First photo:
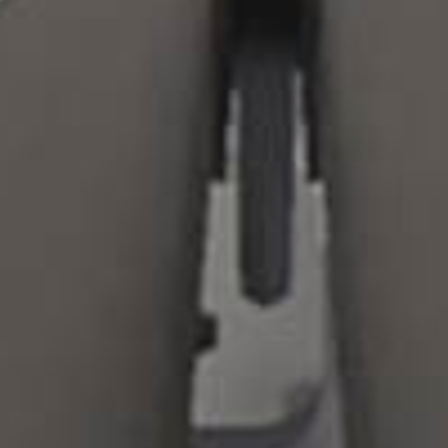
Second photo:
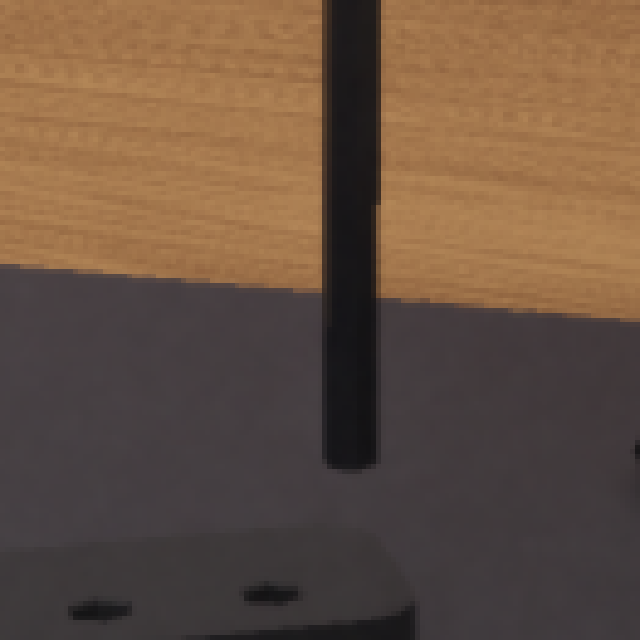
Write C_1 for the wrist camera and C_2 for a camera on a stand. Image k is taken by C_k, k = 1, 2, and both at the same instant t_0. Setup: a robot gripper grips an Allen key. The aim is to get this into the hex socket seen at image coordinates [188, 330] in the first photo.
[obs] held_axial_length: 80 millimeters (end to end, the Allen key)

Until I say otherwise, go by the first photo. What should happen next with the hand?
Tilt the Allen key's top 3° away from the camera, pivoting on its tip. Shift the Allen key 6.7 mm left and 0.6 mm away from the camera. Then push it straight in.
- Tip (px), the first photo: [265, 282]
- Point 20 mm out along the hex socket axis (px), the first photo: [181, 230]
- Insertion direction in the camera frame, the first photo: [0.00, 0.52, 0.85]
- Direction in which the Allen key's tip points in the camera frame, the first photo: [0.00, 0.47, 0.88]
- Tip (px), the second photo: [350, 463]
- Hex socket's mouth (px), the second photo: [273, 593]
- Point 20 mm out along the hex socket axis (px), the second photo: [270, 361]
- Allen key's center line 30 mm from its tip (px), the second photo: [351, 117]
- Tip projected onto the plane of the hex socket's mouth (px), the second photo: [351, 586]
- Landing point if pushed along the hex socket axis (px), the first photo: [265, 334]

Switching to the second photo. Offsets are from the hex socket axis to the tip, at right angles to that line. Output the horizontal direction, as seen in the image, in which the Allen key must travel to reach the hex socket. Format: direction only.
left

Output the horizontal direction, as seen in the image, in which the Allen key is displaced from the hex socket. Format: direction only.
right
